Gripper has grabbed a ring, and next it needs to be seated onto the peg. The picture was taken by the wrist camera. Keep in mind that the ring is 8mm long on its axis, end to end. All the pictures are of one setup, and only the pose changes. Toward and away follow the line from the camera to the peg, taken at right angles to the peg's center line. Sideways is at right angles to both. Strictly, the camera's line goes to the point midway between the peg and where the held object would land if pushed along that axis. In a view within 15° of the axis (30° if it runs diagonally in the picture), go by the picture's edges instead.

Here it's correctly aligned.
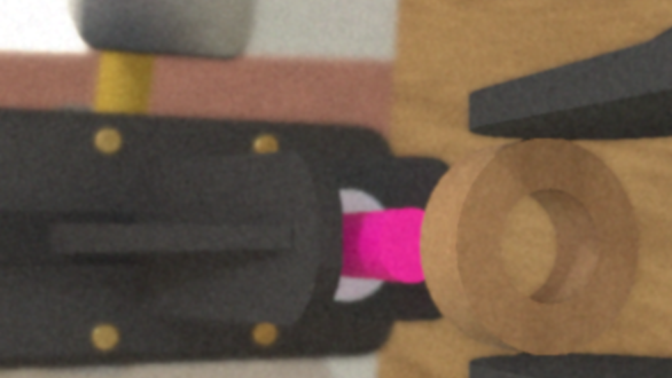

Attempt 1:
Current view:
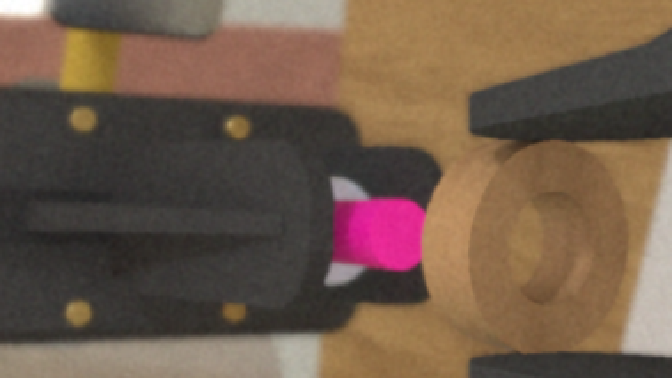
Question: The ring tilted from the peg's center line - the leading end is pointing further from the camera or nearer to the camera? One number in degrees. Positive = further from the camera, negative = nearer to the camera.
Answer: -6

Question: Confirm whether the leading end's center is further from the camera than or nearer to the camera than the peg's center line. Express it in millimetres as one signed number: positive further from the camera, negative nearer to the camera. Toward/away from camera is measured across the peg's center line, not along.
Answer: -4.0
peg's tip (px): (400, 234)
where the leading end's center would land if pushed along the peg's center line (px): (373, 235)

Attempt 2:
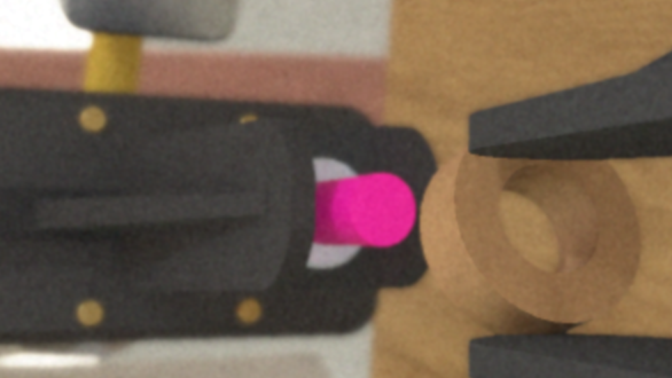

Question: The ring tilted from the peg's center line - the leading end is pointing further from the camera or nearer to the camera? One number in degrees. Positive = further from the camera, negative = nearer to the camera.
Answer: -1

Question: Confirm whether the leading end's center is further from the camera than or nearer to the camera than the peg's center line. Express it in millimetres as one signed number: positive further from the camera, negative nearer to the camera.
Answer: 2.2
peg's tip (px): (383, 209)
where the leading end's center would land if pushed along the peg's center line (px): (399, 242)

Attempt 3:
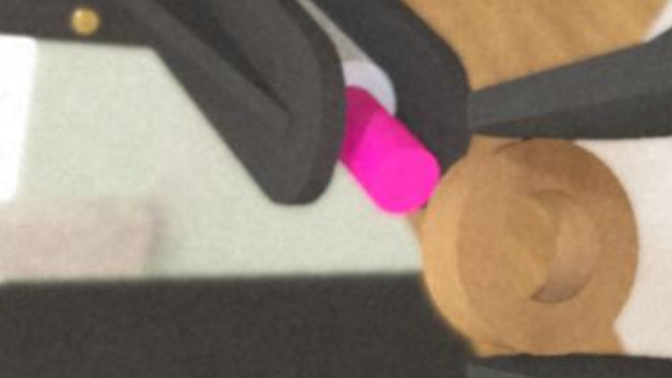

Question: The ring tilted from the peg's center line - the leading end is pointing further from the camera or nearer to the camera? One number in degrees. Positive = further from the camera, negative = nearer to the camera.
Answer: 22

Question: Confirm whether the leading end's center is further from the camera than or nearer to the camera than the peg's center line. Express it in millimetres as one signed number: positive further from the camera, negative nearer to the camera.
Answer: -1.4
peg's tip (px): (405, 182)
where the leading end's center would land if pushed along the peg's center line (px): (422, 154)

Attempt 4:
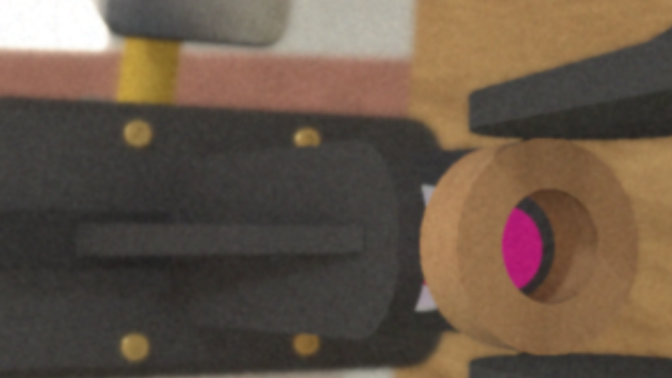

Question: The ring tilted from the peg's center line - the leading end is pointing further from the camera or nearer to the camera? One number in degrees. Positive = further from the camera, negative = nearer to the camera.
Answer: 0

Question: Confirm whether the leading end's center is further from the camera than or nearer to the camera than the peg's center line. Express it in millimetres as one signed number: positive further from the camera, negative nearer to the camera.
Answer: -0.9
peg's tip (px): (506, 248)
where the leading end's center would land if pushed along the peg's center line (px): (498, 245)

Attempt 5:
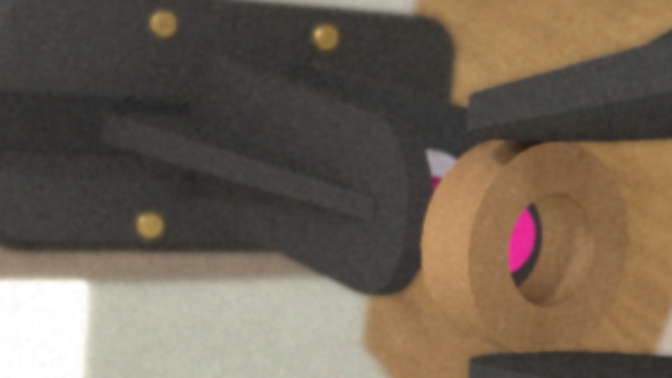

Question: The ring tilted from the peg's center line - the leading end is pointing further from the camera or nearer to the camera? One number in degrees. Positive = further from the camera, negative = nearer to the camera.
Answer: -7

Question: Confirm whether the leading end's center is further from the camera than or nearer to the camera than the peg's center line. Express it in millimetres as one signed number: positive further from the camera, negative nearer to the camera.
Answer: -8.7
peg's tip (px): (501, 238)
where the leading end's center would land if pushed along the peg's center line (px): (443, 217)

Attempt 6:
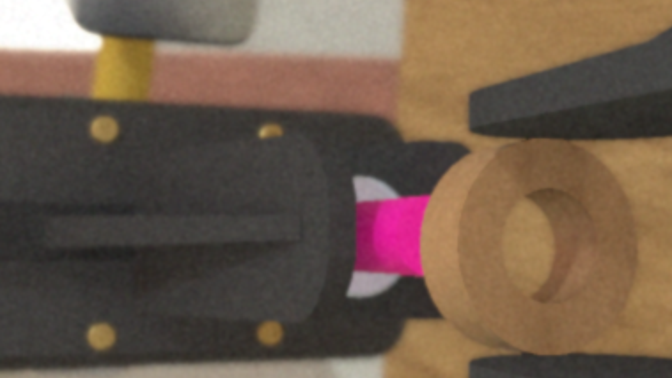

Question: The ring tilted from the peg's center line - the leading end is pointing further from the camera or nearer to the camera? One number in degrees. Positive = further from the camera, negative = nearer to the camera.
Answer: -1

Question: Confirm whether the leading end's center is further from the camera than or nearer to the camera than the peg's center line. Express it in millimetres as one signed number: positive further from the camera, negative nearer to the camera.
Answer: 3.7
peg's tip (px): (431, 236)
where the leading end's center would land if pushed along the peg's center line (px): (459, 246)

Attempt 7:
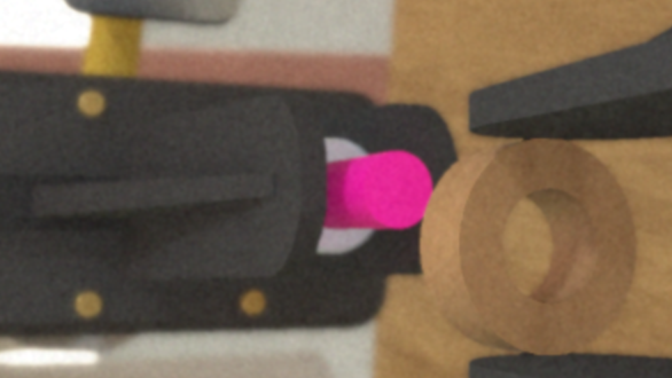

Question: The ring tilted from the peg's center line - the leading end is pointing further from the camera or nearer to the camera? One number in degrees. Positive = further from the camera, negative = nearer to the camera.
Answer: -2

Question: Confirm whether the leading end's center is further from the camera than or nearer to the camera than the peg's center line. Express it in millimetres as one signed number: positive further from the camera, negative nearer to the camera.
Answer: 3.9
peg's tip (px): (398, 189)
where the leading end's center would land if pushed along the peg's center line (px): (429, 246)
